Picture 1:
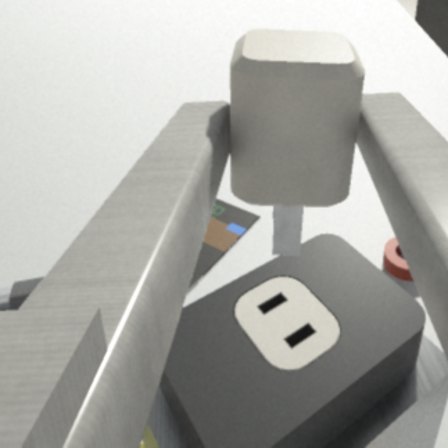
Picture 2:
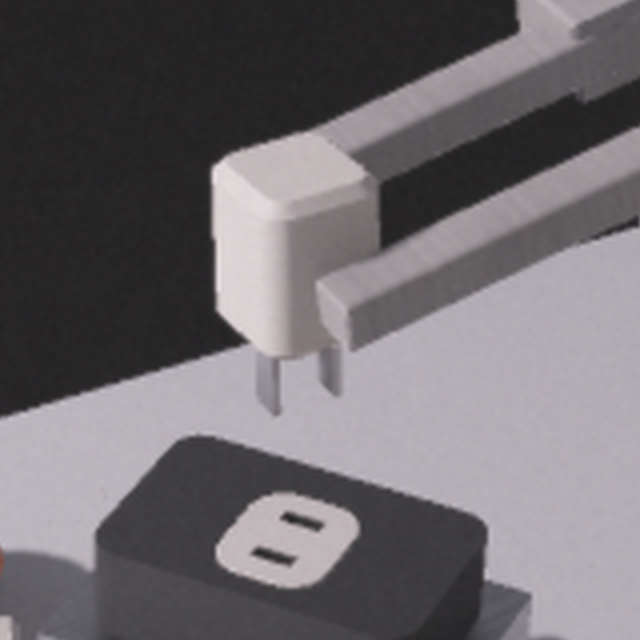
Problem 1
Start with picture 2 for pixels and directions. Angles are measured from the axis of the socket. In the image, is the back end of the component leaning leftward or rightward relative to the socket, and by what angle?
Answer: Leftward, 4°
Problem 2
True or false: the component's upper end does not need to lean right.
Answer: false
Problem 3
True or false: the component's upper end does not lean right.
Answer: true
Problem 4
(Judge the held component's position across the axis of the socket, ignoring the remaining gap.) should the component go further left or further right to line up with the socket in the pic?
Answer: further left
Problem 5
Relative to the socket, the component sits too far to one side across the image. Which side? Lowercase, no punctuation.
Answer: right
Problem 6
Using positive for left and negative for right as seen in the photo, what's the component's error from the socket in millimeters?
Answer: -1 mm
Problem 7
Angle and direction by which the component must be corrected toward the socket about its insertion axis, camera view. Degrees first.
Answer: 35° counterclockwise
